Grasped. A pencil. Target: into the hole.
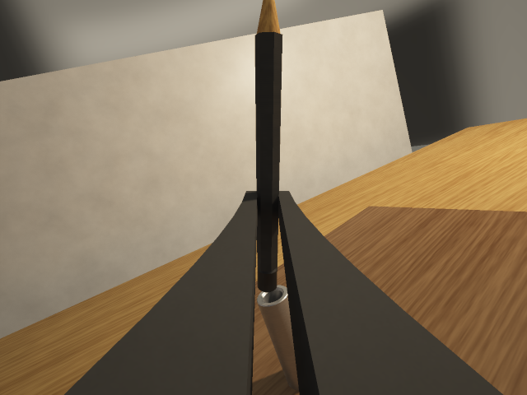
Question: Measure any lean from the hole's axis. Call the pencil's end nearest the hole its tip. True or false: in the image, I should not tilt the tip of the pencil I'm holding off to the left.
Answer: True
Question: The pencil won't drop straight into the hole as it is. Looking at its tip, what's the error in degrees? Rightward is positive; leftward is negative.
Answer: -16.2°
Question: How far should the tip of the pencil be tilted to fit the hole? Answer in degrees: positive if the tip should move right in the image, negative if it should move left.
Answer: +16.2°
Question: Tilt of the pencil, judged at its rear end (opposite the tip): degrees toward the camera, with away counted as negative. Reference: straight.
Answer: 12.5°
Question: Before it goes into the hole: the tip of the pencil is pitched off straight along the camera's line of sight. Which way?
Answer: Away from the lens
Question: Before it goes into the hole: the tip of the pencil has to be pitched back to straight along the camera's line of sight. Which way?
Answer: Toward the lens
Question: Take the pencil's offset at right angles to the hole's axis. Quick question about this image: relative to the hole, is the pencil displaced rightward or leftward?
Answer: It's displaced leftward.
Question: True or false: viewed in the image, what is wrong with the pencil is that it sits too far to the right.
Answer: False
